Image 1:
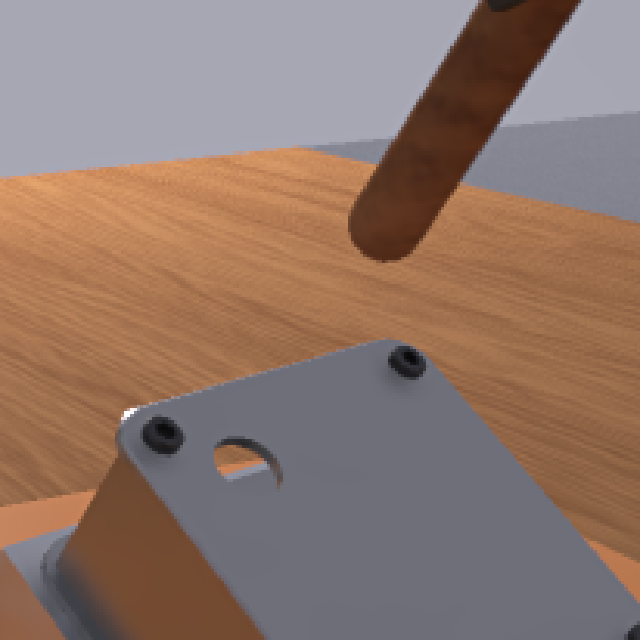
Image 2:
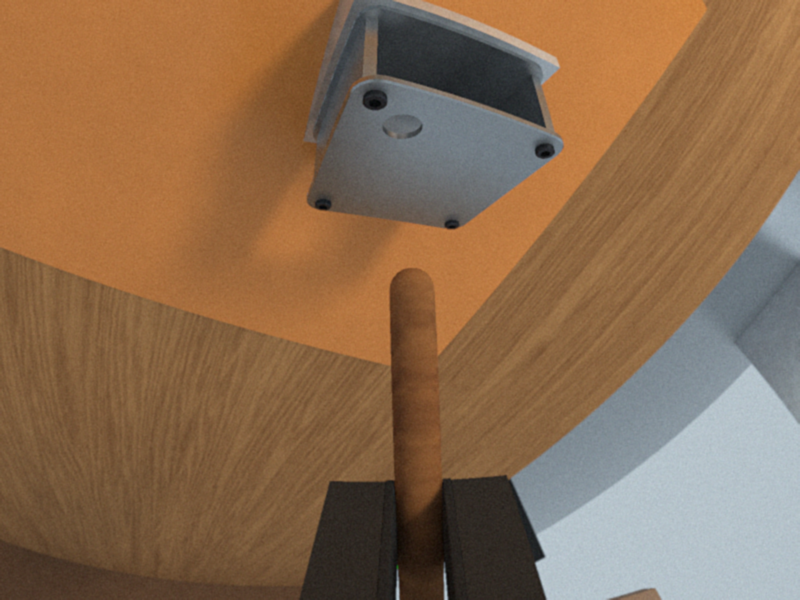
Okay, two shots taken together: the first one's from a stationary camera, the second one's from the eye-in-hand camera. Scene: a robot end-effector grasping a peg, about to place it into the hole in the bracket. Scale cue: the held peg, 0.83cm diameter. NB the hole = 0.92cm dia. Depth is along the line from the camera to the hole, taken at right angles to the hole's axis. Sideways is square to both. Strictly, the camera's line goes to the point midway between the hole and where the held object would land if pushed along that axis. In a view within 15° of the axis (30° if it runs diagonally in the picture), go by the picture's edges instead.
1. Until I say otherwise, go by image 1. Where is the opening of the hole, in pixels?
(248, 465)
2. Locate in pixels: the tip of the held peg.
(369, 250)
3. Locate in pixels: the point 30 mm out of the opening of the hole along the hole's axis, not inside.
(359, 296)
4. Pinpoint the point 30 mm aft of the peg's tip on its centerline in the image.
(508, 35)
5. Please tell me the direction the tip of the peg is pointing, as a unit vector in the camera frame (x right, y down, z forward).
[-0.39, 0.64, 0.66]
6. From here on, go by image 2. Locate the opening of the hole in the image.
(402, 127)
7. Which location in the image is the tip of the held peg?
(411, 269)
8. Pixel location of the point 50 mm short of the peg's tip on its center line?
(420, 540)
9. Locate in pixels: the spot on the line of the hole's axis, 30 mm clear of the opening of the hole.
(405, 247)
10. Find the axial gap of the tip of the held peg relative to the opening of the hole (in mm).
35.1 mm
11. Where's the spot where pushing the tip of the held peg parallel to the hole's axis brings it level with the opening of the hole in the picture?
(406, 121)
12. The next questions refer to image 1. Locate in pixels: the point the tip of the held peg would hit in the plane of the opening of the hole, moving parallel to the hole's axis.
(238, 452)
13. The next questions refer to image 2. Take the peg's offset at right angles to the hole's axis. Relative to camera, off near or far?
Near
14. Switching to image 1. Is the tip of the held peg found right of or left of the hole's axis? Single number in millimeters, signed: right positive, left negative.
-1.9
